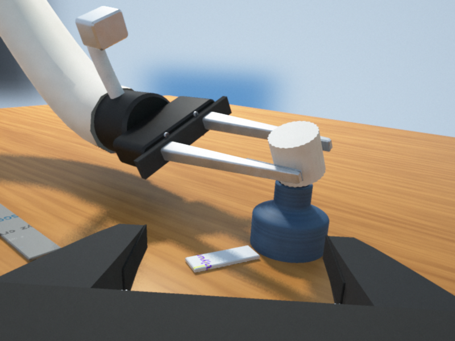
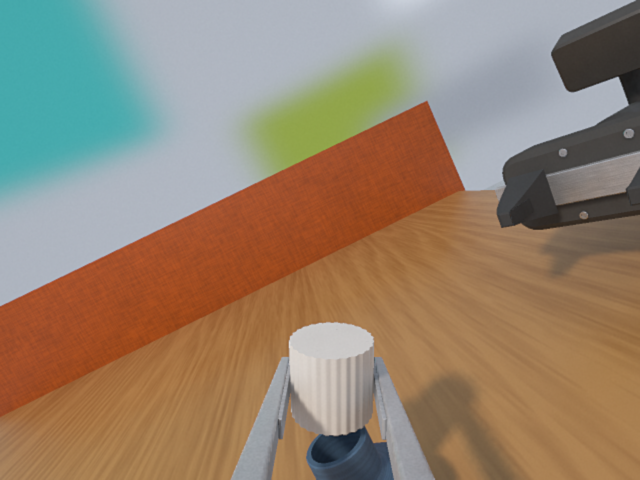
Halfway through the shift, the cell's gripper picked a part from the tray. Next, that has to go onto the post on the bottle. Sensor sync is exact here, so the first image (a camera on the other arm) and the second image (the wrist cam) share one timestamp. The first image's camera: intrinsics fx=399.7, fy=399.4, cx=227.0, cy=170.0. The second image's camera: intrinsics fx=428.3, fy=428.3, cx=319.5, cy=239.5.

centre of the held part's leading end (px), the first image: (300, 172)
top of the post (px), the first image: (294, 182)
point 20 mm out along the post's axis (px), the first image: (297, 154)
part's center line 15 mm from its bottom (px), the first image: (296, 153)
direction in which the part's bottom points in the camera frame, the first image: [0.27, 0.80, 0.53]
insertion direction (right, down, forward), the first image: [-0.06, 0.96, 0.29]
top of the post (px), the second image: (335, 442)
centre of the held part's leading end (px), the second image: (331, 409)
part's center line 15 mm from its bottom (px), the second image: (331, 374)
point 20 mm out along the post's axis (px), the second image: (312, 397)
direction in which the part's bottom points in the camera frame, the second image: [0.01, 0.98, 0.21]
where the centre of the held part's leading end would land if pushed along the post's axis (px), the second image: (342, 429)
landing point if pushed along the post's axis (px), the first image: (299, 185)

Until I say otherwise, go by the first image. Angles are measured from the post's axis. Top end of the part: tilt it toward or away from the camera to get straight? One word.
away

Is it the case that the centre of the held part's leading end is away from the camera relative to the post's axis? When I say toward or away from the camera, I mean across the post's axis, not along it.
no

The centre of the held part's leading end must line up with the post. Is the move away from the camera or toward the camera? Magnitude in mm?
6 mm away

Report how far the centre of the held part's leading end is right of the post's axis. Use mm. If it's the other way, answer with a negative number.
4
